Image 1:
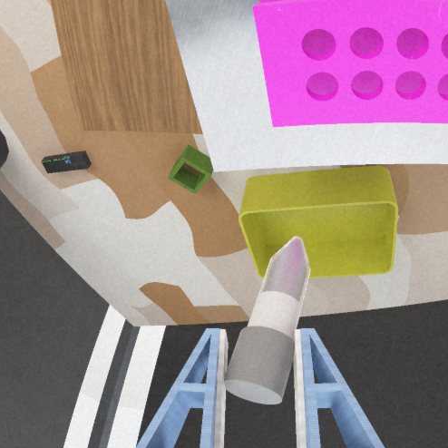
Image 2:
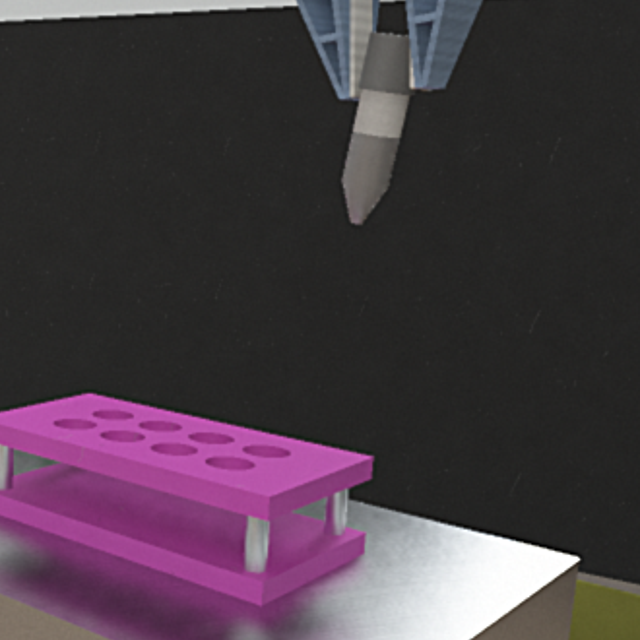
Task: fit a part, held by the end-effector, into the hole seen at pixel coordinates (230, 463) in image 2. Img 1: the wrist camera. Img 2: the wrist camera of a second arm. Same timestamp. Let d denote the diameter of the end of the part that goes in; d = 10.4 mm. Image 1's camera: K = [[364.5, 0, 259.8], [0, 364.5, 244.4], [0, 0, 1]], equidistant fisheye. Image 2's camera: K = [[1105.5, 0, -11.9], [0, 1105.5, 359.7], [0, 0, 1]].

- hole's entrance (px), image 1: (319, 44)
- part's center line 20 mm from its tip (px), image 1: (279, 301)
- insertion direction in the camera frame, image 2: [-0.02, 0.98, 0.19]
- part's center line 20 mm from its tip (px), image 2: (375, 137)
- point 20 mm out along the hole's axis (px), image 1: (321, 65)
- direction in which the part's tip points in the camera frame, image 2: [-0.12, 0.94, 0.32]
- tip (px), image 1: (297, 239)
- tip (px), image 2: (356, 222)
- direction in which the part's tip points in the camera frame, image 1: [0.27, -0.72, 0.64]
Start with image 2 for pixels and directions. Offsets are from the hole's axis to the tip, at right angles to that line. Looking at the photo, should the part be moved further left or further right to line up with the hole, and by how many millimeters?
Further left, 24 mm
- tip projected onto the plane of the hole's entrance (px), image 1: (302, 131)
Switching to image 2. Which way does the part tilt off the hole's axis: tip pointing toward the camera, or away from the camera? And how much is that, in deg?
away, 6.3°
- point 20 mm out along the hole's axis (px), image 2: (235, 378)
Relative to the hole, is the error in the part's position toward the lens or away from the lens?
Away from the lens
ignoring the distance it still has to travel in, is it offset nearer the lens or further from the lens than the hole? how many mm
further from the lens, 25 mm
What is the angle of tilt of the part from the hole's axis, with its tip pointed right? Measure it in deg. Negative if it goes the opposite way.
-7.3
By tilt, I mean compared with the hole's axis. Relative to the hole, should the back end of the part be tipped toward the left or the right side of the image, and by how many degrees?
Toward the left side, 7.3 degrees
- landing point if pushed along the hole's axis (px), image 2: (336, 445)
